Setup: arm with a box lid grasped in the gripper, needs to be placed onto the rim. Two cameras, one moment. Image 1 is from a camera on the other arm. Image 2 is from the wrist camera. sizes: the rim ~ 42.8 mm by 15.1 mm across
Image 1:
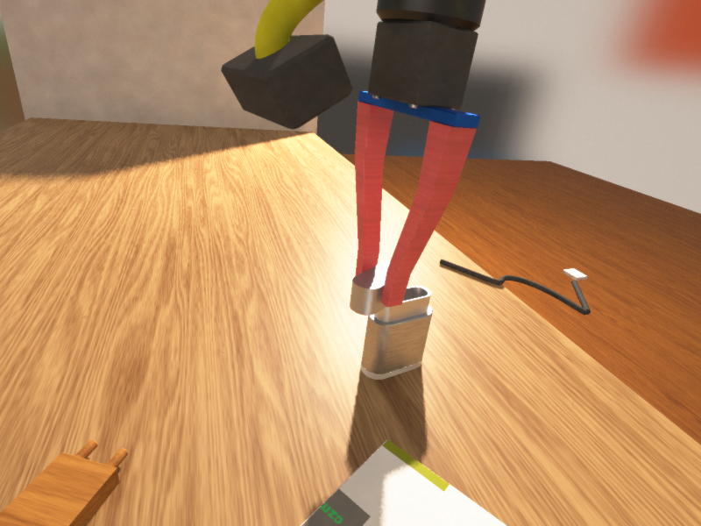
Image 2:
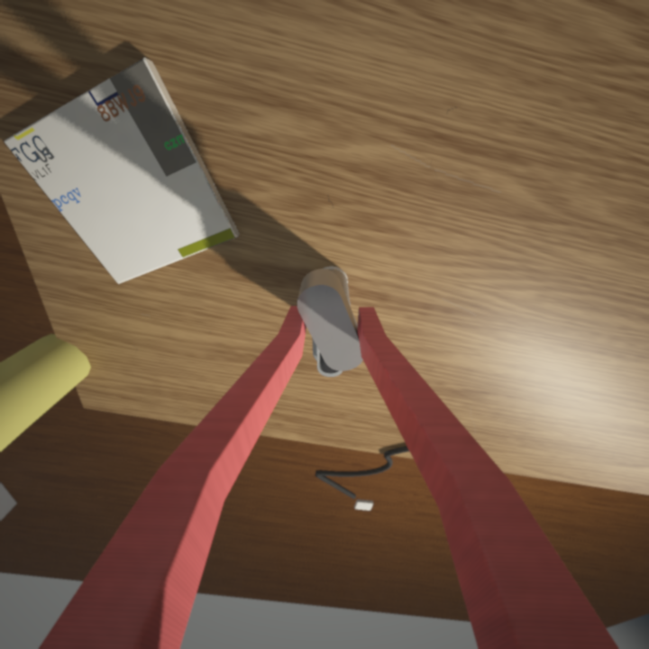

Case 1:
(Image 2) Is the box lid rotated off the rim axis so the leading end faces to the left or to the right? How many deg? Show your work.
Leading end at (332, 311)
10 mm back along its center line: (332, 321)
If it were straight, that would be at (332, 321)
The difference has a component of 0.3 px to the right
At about 2.12 px/mm, that's 0.3 / 2.12 = 0.1 mm
Its back end leans asin(0.1 / 10) = 1° that way, so its leading end points to the left
Answer: 1° left

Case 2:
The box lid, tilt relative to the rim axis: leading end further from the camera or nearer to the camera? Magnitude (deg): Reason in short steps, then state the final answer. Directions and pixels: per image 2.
If it were straight, the box lid would be seen about 28° from end-on
It's seen about 29° from end-on
Its back end leans 29 - 28 = 1° further from the camera, so its leading end points nearer to the camera
Answer: 1° nearer

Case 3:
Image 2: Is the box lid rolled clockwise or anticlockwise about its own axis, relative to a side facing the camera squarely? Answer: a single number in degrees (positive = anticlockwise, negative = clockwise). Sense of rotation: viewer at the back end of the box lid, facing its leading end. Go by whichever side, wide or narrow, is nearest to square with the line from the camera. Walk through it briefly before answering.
Across its leading end, its midline runs from (314, 317) to (349, 305)
Square to the camera, that would run from (313, 311) to (350, 311)
So it's rolled about 21° anticlockwise
Answer: 21

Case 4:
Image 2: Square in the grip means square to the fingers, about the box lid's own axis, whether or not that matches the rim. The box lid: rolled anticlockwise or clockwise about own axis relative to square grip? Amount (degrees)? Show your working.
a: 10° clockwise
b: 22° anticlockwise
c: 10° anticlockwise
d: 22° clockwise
Across its leading end, its midline runs from (314, 317) to (349, 305)
Square in the fingers, that would run from (313, 311) to (350, 311)
So it's rolled about 22° anticlockwise
Answer: b

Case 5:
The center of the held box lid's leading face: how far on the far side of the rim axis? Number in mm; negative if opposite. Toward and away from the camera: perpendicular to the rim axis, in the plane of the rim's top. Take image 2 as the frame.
-22.6

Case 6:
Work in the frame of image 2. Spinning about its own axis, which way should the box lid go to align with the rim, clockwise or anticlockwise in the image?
It should go clockwise.

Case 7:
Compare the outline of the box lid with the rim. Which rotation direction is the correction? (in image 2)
Clockwise

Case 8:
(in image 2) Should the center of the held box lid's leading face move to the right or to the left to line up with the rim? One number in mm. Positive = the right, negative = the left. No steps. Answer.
-0.5
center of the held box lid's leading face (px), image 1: (376, 299)
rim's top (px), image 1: (404, 294)
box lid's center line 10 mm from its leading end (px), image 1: (378, 286)
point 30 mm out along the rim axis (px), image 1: (411, 255)
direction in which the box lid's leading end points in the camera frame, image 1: [-0.10, 0.90, 0.43]
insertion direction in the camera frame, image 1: [-0.10, 0.89, 0.44]
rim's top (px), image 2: (330, 347)
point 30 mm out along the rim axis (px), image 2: (330, 386)
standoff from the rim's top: 0.4 mm
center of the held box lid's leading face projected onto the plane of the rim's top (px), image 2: (332, 311)
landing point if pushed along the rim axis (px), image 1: (376, 300)
